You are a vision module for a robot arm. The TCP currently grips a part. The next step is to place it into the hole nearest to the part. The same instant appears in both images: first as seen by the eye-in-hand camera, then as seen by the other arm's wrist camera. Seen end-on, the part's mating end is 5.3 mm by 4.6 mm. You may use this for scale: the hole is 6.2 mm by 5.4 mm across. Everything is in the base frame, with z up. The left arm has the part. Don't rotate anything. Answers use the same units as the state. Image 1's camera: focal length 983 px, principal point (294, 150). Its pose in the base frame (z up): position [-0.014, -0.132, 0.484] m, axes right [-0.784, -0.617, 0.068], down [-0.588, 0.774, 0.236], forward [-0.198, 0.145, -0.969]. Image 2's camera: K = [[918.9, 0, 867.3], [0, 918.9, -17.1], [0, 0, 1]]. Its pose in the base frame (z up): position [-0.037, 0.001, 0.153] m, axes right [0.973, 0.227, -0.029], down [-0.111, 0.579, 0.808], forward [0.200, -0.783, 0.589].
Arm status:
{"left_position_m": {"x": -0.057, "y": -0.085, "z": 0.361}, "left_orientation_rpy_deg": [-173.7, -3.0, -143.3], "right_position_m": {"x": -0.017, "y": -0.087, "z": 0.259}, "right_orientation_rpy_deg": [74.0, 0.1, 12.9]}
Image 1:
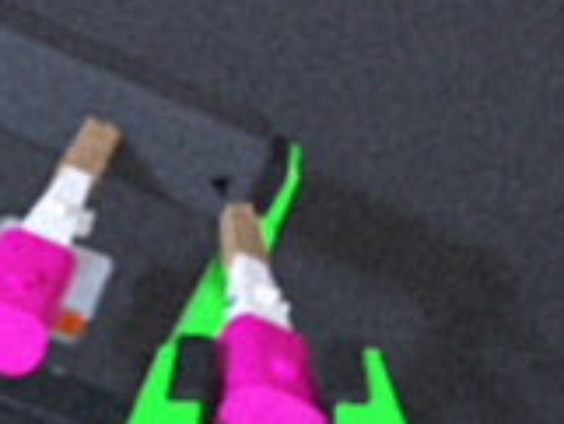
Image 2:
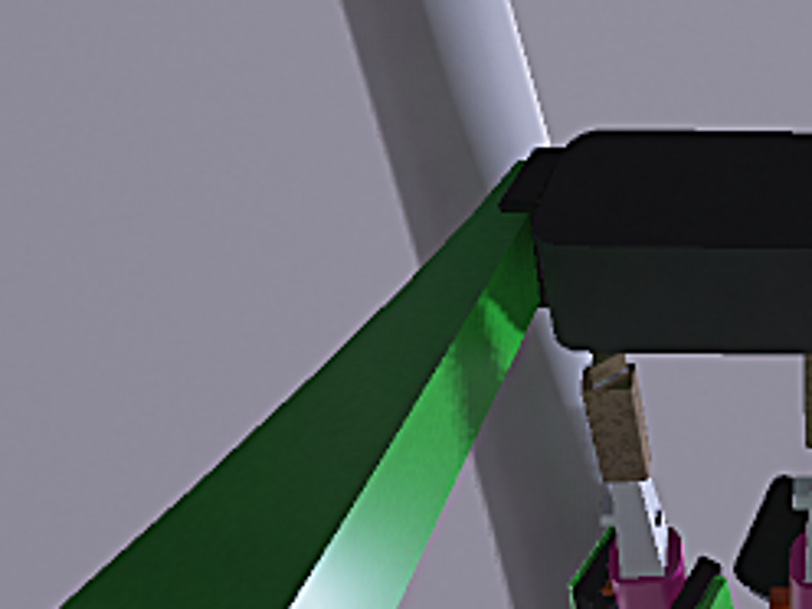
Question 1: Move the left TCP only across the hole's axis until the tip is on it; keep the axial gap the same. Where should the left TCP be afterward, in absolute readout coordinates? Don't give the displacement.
{"x": -0.052, "y": -0.084, "z": 0.361}
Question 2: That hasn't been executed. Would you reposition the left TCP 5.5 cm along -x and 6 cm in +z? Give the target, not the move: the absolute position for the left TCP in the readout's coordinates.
{"x": -0.112, "y": -0.085, "z": 0.421}
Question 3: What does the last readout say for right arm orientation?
[74.0, 0.1, 12.9]
